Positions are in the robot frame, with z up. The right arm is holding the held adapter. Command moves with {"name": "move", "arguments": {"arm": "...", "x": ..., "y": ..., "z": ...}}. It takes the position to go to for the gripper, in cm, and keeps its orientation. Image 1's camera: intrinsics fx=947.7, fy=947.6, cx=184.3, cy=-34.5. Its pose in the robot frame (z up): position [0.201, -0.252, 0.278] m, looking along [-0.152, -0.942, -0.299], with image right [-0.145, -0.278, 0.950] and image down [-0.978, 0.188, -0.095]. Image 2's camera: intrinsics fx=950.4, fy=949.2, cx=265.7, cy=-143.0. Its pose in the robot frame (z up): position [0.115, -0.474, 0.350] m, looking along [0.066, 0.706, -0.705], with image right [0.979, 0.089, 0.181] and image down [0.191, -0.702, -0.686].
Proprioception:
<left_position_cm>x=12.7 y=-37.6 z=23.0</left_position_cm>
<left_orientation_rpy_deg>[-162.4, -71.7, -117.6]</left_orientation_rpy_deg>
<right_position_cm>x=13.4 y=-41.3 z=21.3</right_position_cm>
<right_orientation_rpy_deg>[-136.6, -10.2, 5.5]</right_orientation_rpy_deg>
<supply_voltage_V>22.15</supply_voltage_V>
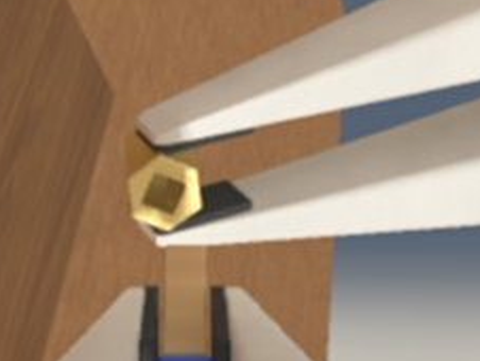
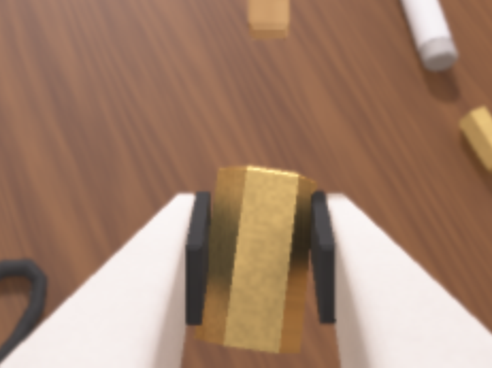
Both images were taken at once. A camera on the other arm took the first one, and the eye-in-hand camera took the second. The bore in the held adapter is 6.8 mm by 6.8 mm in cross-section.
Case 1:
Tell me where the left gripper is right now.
x=12.7 y=-37.6 z=23.0
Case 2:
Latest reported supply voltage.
22.15 V
